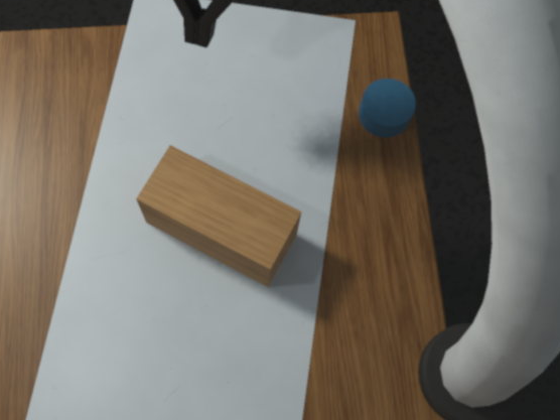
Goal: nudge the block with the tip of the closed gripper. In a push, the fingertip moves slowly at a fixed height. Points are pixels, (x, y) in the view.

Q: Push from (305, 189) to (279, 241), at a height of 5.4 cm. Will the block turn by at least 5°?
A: Yes
